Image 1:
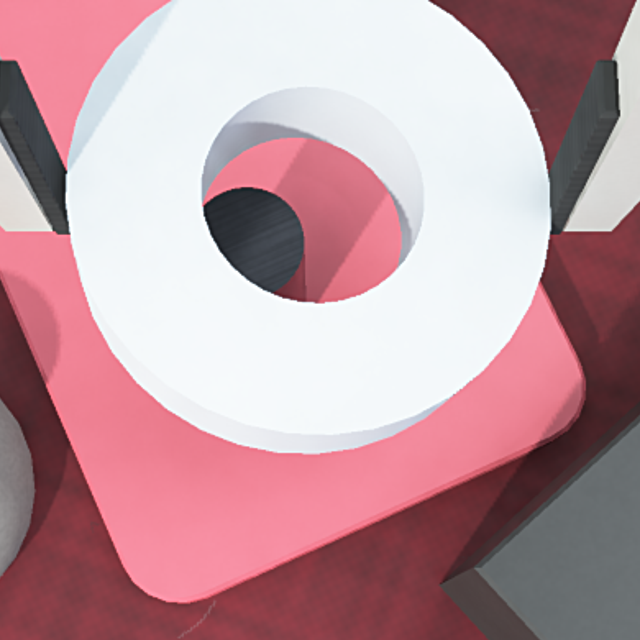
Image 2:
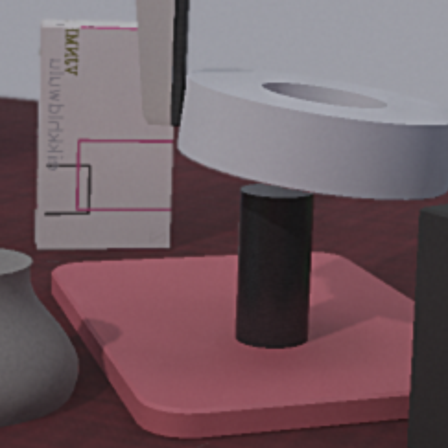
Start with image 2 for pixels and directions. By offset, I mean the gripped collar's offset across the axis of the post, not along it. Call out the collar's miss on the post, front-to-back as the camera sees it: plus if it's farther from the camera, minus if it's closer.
-1 mm
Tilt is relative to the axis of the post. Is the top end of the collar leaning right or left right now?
Right
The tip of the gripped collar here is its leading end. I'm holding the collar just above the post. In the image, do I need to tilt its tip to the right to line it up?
Yes
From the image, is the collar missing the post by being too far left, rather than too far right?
No
